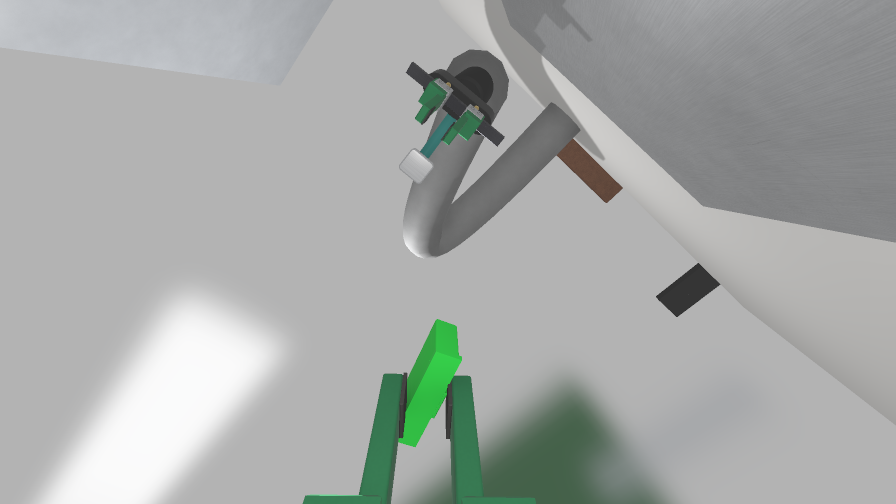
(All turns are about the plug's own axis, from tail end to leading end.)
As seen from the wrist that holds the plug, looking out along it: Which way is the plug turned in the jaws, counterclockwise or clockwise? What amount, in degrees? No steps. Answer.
20.0° clockwise
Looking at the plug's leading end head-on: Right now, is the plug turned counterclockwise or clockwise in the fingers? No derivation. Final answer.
Counterclockwise
